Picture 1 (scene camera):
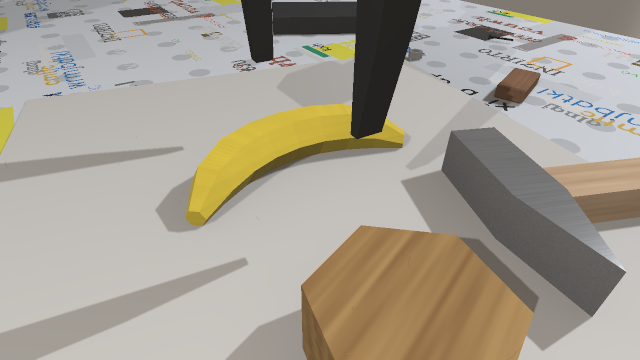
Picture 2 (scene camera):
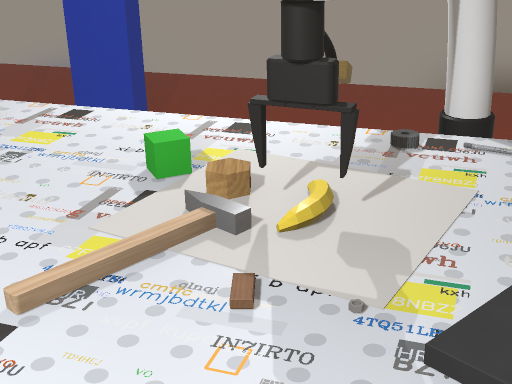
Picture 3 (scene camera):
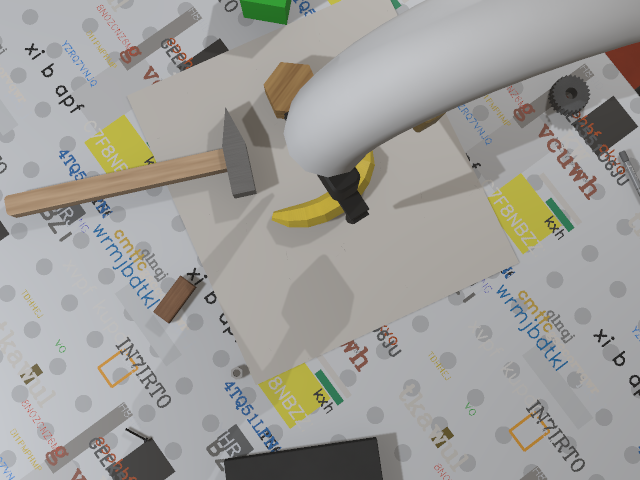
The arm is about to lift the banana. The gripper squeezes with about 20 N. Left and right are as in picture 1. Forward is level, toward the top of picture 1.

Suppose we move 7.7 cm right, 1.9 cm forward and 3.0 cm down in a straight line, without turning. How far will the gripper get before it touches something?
About 6.9 cm
